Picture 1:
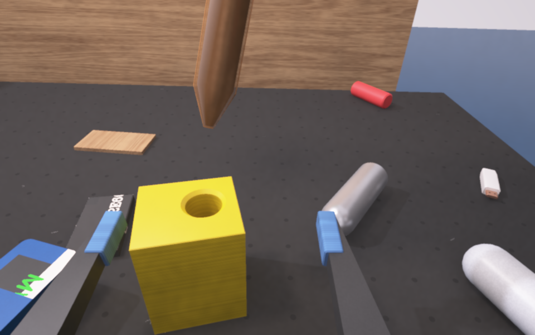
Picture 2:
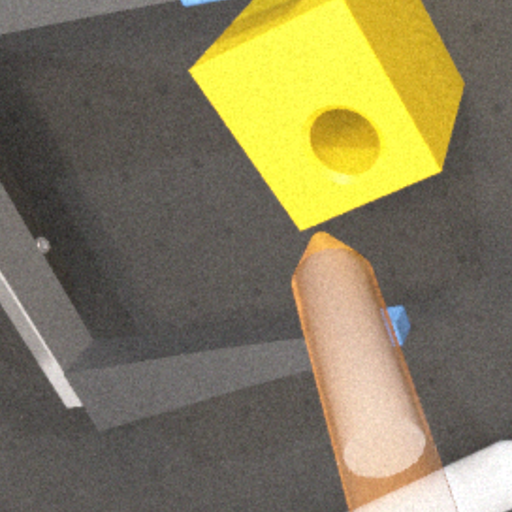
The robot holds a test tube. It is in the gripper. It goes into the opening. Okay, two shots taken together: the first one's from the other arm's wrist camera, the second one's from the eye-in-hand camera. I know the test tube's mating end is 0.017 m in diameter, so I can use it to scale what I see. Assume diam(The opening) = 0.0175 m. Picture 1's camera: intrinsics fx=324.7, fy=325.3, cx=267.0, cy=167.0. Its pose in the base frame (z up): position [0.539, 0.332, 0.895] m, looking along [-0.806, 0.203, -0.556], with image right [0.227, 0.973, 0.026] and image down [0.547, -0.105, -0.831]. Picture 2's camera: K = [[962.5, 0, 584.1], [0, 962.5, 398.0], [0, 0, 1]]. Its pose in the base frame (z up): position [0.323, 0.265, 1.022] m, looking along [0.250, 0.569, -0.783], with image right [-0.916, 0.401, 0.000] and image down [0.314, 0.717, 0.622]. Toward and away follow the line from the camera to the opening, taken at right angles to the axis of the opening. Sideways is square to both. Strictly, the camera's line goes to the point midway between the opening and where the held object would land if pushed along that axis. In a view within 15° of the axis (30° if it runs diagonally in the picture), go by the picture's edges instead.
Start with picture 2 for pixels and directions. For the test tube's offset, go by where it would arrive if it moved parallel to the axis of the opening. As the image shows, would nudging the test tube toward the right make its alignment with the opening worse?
Yes
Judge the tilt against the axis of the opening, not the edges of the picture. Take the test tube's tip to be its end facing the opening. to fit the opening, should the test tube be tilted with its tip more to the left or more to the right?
right
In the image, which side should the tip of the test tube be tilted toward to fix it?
Right
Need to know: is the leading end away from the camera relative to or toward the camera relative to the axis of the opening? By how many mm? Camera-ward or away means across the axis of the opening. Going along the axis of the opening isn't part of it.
away, 3.3 mm
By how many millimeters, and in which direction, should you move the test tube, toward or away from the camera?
3.3 mm toward the camera
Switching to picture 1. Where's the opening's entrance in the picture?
[203, 202]
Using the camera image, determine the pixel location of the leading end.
[208, 127]
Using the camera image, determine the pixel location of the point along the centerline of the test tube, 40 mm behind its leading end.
[226, 23]
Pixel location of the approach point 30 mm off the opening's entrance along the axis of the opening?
[197, 147]
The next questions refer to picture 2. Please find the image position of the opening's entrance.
[343, 145]
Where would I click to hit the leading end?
[321, 240]
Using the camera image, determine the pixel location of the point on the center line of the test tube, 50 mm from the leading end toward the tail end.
[367, 393]
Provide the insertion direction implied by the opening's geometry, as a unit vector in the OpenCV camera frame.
[0.00, -0.62, 0.78]
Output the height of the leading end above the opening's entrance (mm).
38.9 mm
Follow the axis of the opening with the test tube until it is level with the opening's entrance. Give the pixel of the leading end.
[354, 163]
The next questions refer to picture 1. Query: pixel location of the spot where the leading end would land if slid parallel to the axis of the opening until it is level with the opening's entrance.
[214, 201]
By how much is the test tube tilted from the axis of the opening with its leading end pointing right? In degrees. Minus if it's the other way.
-14
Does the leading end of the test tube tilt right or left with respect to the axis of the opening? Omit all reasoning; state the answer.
left
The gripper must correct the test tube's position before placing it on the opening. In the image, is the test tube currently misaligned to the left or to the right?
To the right
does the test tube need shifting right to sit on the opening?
no
